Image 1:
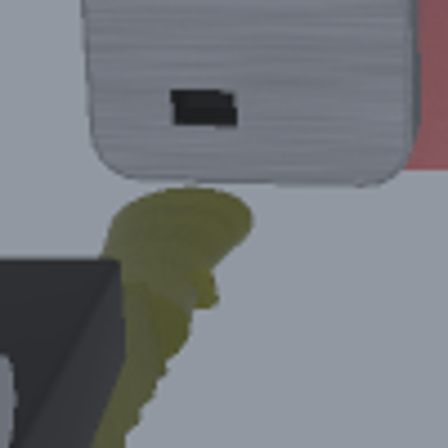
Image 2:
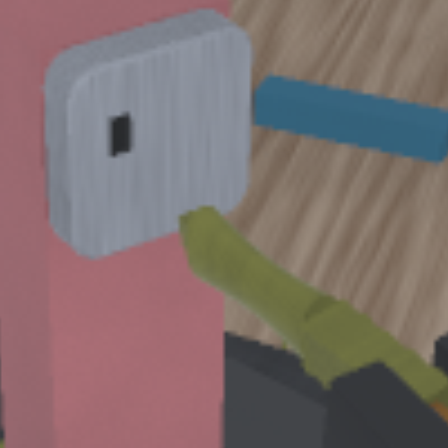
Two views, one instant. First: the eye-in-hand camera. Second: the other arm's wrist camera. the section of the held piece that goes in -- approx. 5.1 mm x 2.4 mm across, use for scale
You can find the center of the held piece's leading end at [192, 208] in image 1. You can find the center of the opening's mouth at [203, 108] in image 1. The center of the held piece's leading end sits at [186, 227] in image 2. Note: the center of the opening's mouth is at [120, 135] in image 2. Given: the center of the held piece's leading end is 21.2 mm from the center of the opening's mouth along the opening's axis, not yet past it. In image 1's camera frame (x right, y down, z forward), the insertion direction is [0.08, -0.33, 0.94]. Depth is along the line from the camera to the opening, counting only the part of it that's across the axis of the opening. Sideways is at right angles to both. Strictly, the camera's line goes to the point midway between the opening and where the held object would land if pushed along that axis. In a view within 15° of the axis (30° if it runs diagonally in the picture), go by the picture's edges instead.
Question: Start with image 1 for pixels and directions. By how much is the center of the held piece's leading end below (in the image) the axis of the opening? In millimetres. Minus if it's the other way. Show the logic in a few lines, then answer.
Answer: Tip at [192, 208], opening at [203, 108]
Gap along the axis ≈ 21.2 mm
Pushed straight in, it lands at [239, 130]
Its miss has a component of 21.6 px toward the bottom of the picture
Scale that way ≈ 9.66 px/mm
Offset = 21.6 / 9.66 = 2.2 mm
Answer: 2.2
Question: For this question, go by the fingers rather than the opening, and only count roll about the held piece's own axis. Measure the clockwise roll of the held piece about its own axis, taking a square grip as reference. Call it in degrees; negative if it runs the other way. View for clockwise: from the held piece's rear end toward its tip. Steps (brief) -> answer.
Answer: Across its tip, its midline runs from [164, 212] to [220, 204]
Square in the fingers, that would run from [164, 207] to [221, 209]
So it's rolled about 10° anticlockwise
Answer: -10
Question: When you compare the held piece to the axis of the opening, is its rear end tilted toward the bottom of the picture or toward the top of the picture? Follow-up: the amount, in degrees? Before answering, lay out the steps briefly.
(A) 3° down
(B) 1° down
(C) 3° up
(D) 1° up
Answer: Tip at [192, 208]
20 mm back along its center line: [139, 287]
If it were straight, that would be at [138, 298]
The difference has a component of 10.5 px toward the top of the picture
At about 11.5 px/mm, that's 10.5 / 11.5 = 0.9 mm
Its rear end leans asin(0.9 / 20) = 3° that way, so its tip points toward the bottom of the picture
Answer: C
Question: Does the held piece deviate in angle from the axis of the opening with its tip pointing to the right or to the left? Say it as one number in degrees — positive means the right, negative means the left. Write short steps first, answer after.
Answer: Tip at [192, 208]
20 mm back along its center line: [139, 287]
If it were straight, that would be at [138, 298]
The difference has a component of 1.0 px to the right
At about 12.29 px/mm, that's 1.0 / 12.29 = 0.1 mm
Its rear end leans asin(0.1 / 20) = 0° that way
Answer: 0
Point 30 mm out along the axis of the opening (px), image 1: [129, 220]
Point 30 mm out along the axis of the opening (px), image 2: [236, 231]
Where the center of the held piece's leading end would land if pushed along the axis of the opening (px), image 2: [107, 160]
